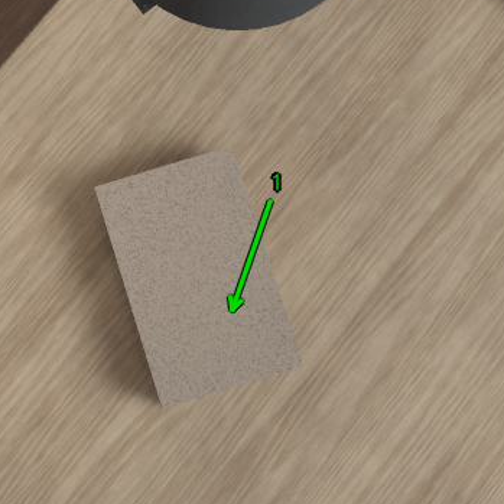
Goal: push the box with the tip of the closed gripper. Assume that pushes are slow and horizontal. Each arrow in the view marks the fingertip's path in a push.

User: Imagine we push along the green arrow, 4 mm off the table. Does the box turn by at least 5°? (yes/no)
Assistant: yes
